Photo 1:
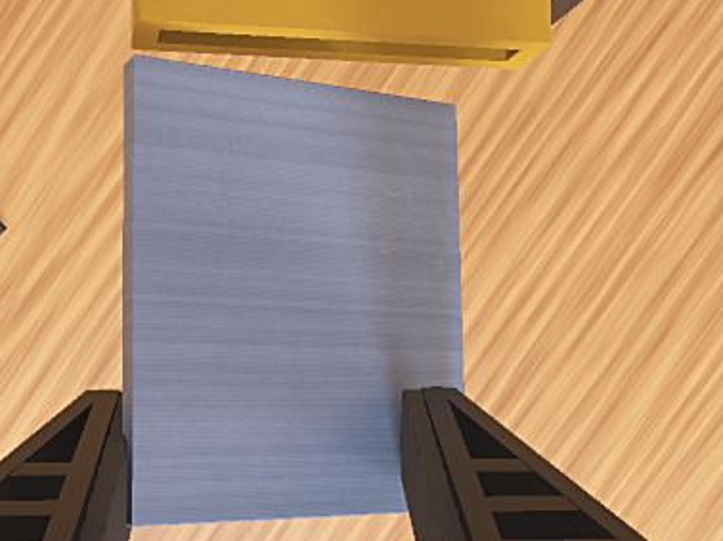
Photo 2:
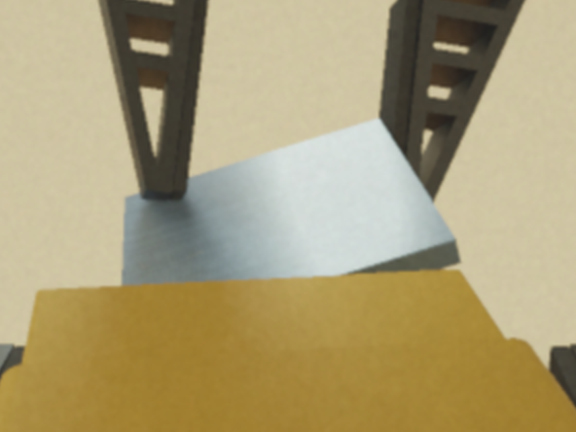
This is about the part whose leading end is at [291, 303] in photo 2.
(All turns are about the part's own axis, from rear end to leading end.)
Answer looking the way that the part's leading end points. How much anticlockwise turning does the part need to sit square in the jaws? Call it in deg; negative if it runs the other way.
26
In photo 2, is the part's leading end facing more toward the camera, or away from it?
toward
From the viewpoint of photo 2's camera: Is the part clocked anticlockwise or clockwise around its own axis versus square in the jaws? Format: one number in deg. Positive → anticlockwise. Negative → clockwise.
26
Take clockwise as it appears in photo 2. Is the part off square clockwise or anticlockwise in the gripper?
anticlockwise
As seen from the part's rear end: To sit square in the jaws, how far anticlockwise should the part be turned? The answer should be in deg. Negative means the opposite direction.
26
